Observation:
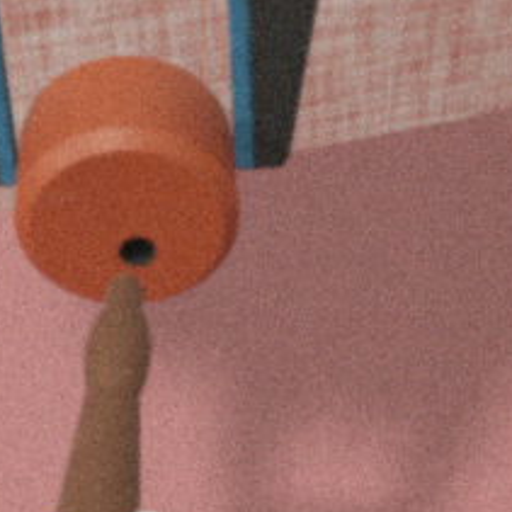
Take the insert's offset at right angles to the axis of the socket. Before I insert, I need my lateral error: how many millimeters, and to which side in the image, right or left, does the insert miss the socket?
1.2 mm, left

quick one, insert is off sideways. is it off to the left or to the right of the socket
to the left

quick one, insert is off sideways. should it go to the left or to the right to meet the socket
to the right

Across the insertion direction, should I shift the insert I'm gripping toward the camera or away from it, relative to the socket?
I should shift it away from the camera.

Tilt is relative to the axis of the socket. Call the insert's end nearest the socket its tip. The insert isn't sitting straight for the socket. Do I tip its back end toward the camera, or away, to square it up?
Away

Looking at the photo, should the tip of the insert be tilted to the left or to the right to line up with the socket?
To the left.

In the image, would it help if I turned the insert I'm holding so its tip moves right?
No

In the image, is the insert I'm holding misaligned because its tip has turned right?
Yes
